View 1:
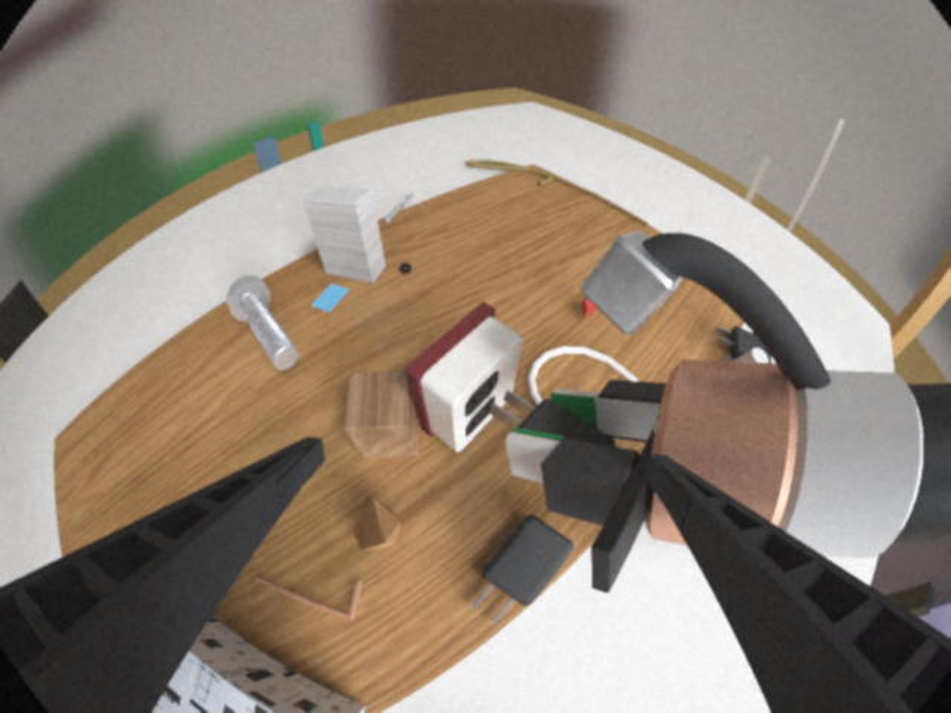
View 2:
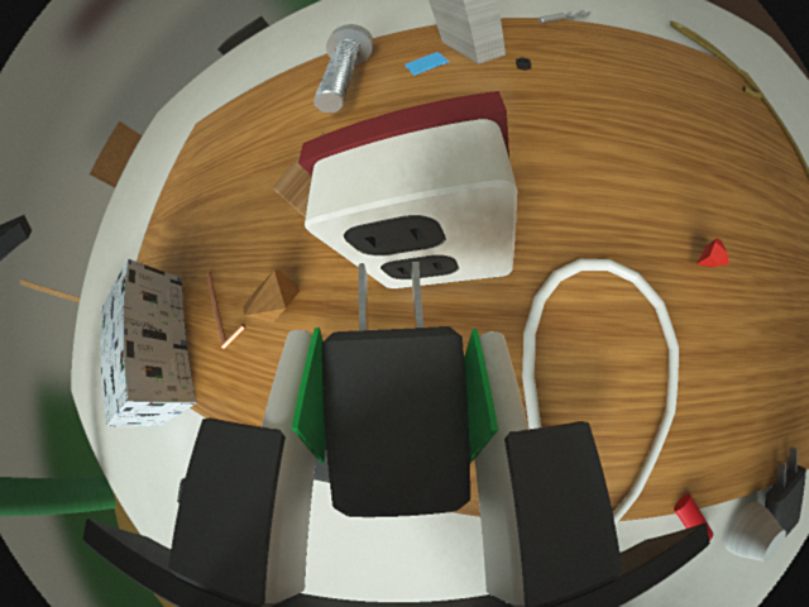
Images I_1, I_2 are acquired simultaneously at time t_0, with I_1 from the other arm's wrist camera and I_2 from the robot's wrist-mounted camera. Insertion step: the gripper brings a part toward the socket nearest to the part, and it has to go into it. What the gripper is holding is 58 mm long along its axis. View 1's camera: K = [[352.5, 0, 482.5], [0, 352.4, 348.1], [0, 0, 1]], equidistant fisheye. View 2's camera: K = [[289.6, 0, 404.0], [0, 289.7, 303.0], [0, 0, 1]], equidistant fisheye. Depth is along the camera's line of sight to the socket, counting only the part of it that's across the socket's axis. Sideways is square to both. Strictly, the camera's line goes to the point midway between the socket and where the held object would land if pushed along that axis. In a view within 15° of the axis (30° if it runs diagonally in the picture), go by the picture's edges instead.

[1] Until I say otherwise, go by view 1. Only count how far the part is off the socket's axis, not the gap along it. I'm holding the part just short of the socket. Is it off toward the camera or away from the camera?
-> It's off toward the camera.
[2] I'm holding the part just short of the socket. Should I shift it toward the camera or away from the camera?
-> I should shift it away from the camera.
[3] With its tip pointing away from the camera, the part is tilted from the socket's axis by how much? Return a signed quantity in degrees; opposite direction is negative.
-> -0.8
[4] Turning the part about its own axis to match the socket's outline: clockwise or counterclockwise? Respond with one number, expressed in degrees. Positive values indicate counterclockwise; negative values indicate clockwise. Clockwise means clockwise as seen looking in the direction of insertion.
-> +19.9
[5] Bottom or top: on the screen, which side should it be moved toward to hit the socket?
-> bottom
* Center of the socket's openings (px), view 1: (482, 394)
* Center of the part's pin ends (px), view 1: (498, 400)
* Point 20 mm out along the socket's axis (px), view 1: (514, 417)
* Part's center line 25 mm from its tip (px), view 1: (542, 430)
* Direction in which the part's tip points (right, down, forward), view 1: [-0.79, -0.50, 0.35]
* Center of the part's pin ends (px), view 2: (388, 266)
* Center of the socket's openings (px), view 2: (395, 238)
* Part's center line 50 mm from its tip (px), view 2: (399, 475)
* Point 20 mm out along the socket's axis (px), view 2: (396, 310)
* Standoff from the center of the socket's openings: 9.8 mm
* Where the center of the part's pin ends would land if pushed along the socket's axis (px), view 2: (388, 230)
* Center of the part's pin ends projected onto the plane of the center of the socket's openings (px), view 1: (482, 389)
